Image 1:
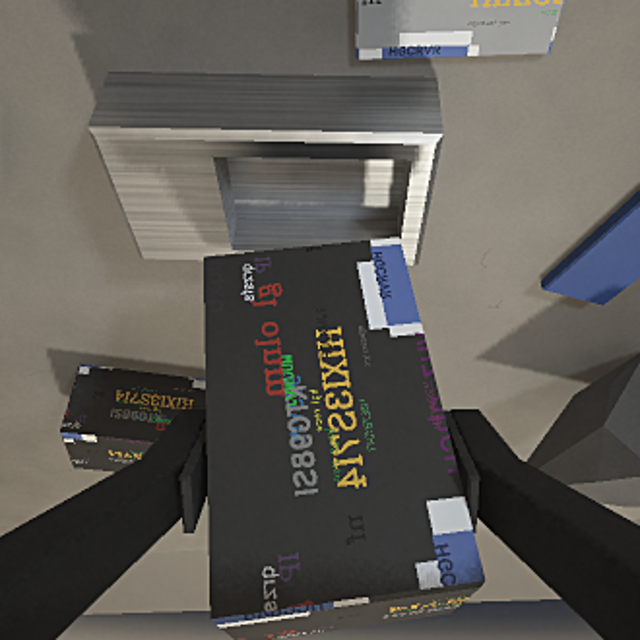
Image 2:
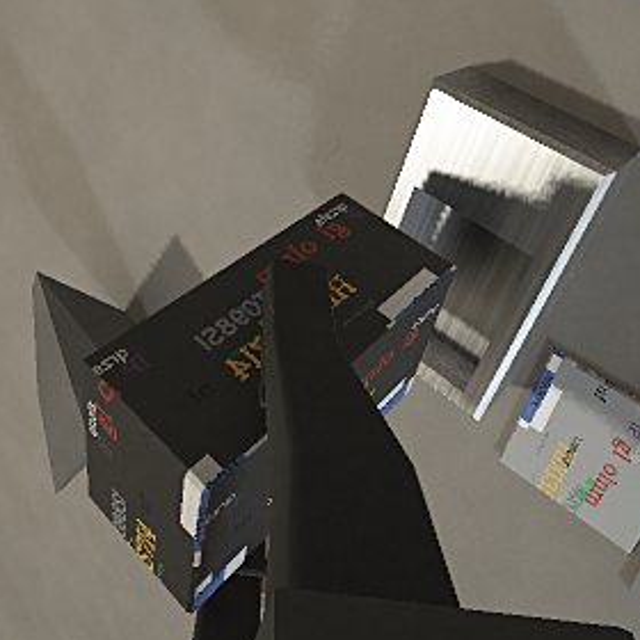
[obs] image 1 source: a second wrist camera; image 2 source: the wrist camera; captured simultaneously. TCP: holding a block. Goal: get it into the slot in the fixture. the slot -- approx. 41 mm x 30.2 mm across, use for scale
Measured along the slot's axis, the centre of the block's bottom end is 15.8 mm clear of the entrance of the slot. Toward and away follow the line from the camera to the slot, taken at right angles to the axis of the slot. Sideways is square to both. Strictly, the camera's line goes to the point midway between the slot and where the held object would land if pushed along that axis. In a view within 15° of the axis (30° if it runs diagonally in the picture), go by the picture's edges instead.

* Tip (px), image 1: (304, 286)
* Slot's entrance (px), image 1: (313, 209)
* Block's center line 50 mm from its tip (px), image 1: (334, 513)
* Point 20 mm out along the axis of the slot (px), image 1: (309, 280)
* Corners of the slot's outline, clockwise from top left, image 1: (212, 156), (412, 160), (398, 254), (232, 250)
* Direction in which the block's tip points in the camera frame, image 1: [-0.13, -0.83, 0.55]
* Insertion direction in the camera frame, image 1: [0.03, -0.83, 0.56]
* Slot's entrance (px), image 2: (439, 291)
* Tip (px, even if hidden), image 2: (378, 293)
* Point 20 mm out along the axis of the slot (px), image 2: (394, 326)
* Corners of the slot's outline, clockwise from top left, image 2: (414, 185), (534, 257), (463, 392), (362, 318)
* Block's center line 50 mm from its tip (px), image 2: (212, 431)
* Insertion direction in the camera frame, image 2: [0.64, -0.25, 0.73]
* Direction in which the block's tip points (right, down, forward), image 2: [0.68, -0.37, 0.64]
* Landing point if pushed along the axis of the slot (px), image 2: (414, 267)
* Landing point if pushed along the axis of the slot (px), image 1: (308, 232)

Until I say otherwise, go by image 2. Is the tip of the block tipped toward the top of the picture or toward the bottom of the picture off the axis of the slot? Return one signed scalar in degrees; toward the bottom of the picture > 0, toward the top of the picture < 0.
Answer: -3

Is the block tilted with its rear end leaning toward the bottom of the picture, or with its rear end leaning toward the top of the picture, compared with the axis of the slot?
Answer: Down

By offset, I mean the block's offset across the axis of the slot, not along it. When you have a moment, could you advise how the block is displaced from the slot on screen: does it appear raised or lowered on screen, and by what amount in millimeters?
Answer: Raised, 7.7 mm

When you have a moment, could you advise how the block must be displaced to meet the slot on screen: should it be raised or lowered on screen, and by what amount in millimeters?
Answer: Lowered, 7.7 mm

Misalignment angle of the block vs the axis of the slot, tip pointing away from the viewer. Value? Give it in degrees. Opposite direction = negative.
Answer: -9

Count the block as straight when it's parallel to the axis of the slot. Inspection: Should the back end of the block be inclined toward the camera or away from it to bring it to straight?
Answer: The back end should be inclined 9° toward the camera.
